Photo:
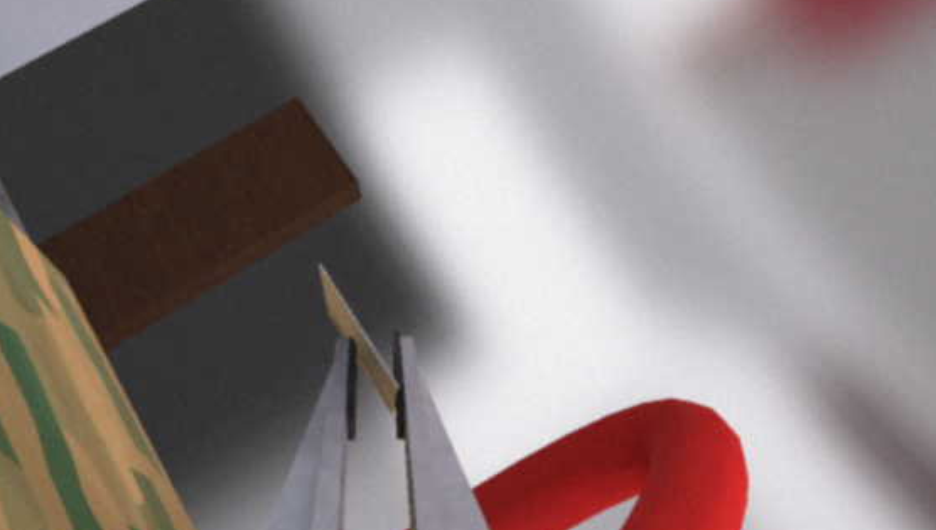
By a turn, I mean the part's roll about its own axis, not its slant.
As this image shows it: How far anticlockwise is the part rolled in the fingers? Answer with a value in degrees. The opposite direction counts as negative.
31.8
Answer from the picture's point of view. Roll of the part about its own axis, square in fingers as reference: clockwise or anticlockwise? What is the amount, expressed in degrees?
31.8° anticlockwise
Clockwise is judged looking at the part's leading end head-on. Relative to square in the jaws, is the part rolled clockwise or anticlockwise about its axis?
clockwise
